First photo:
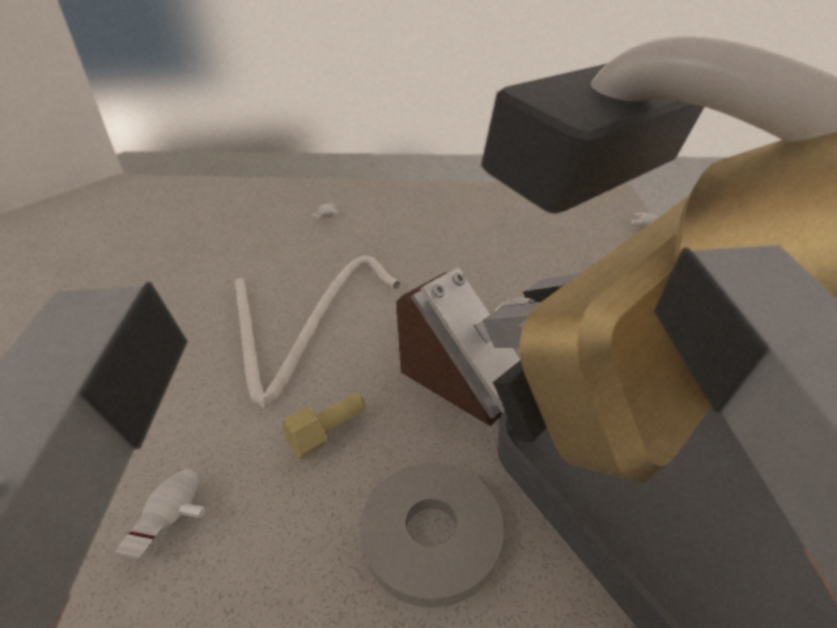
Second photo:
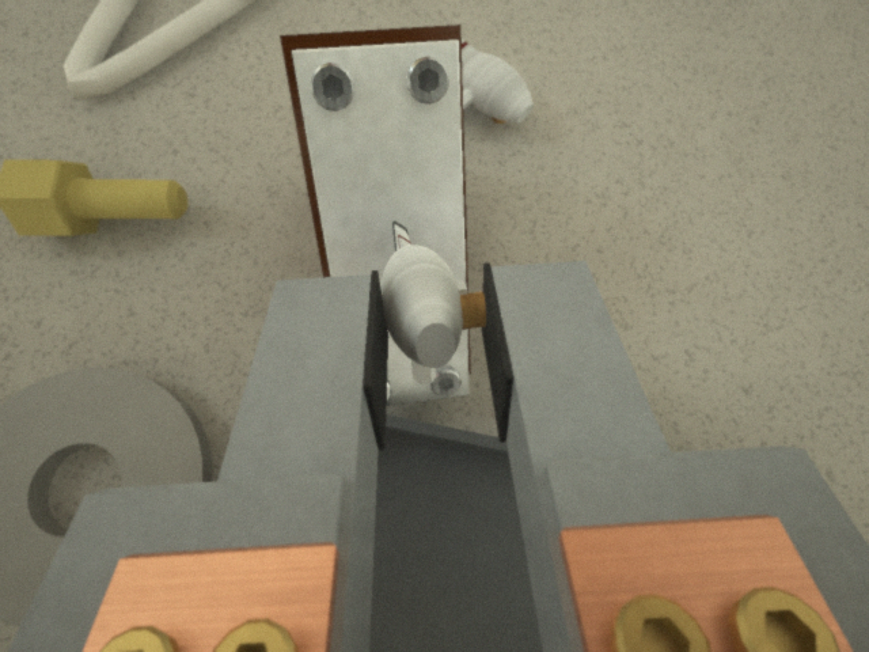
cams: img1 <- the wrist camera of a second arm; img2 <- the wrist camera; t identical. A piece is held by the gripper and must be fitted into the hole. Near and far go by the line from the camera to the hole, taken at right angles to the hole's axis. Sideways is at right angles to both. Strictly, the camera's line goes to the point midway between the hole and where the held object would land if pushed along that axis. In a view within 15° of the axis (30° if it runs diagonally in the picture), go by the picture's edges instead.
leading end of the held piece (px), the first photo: (481, 333)
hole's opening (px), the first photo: (481, 333)
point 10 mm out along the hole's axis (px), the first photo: (494, 325)
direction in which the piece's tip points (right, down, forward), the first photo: [-0.52, 0.36, 0.77]
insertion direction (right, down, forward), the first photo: [-0.48, 0.38, 0.79]
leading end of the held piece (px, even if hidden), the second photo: (402, 249)
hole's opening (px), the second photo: (402, 249)
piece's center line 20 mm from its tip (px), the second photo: (418, 295)
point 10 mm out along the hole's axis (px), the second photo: (407, 267)
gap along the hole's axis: 0.3 mm
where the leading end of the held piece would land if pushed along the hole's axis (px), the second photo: (402, 249)
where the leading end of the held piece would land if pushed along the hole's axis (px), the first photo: (481, 333)
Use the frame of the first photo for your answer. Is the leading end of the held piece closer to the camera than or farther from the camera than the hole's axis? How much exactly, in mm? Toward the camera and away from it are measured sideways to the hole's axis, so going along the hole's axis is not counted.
0.0 mm
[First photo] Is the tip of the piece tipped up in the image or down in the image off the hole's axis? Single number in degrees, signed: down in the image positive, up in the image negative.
-2
